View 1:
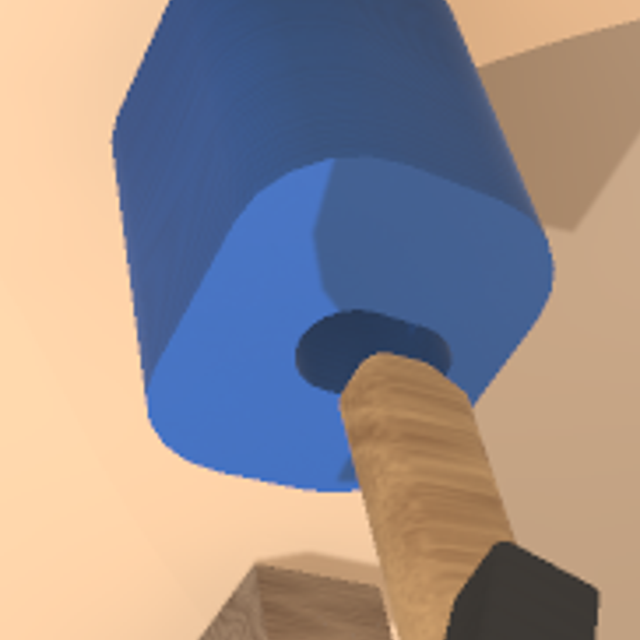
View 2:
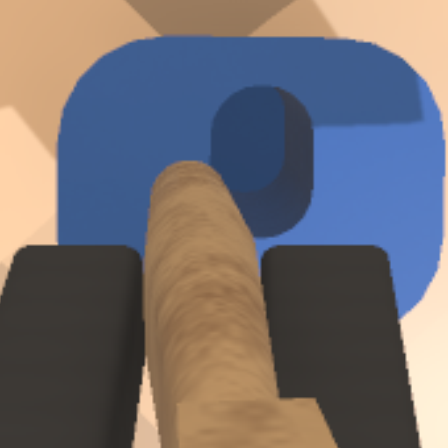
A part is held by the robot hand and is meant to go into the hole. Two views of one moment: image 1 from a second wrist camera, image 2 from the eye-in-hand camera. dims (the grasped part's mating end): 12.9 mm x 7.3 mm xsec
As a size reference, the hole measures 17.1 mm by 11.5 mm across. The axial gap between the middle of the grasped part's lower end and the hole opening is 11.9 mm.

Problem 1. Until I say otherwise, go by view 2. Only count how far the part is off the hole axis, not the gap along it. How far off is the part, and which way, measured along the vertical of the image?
4.4 mm toward the bottom

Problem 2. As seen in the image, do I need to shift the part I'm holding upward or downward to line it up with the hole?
upward

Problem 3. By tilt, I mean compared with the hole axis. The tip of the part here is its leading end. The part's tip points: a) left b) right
a

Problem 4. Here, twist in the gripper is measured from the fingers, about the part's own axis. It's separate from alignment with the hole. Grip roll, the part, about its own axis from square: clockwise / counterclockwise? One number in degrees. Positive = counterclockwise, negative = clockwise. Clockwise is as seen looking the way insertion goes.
0

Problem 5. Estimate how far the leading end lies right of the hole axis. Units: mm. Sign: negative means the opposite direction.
-8.1

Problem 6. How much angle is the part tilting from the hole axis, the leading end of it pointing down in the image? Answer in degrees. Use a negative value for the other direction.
2

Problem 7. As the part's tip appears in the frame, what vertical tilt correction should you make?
Tip tilted up

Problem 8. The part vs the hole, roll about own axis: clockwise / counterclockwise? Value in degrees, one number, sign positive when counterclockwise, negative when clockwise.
1
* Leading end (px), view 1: (396, 374)
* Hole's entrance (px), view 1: (374, 359)
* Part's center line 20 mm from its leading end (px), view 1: (445, 540)
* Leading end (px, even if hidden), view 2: (188, 221)
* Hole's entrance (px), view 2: (261, 162)
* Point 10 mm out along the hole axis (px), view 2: (268, 173)
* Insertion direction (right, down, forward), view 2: [-0.07, -0.04, 1.00]
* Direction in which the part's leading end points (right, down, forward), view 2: [-0.10, -0.01, 1.00]
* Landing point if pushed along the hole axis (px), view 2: (188, 202)
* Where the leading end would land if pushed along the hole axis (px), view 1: (372, 291)

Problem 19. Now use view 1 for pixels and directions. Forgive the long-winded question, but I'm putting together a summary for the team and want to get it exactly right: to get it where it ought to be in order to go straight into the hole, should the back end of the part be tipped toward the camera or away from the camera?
Toward

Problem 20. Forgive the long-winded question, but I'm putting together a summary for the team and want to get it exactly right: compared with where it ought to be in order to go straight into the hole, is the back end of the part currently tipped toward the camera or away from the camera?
Away
